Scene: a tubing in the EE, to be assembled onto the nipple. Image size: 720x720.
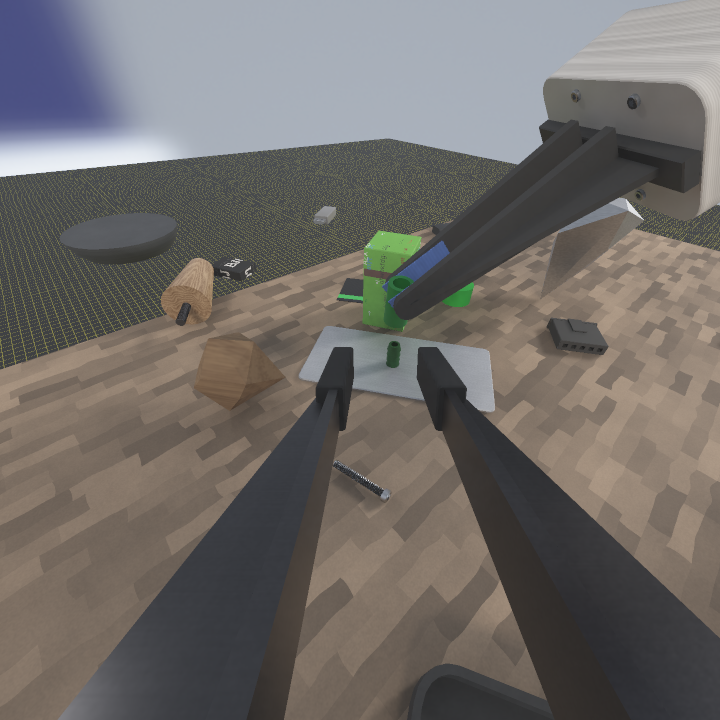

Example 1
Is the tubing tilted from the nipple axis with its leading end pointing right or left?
Left
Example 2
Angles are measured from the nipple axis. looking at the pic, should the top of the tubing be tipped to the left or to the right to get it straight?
left
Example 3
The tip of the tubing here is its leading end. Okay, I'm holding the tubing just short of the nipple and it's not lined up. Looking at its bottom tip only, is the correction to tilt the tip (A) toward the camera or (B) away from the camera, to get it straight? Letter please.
A
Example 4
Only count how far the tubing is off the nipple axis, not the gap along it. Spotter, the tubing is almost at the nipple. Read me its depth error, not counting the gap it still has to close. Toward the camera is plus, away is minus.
+2.3 mm
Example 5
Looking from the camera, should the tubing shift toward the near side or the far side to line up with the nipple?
Far side
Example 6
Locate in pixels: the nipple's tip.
[394, 344]
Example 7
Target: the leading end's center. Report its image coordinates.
[395, 320]
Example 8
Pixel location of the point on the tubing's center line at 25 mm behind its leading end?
[401, 285]
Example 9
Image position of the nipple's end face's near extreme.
[394, 347]
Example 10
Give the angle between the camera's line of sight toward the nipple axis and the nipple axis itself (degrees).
51.9°
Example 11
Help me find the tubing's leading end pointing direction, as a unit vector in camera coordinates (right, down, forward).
[-0.08, 0.64, 0.77]
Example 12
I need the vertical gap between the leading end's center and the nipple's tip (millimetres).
19.9 mm
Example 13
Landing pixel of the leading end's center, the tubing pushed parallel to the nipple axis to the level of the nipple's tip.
[392, 346]
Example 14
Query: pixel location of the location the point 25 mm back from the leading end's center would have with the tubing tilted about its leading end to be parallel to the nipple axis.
[399, 281]
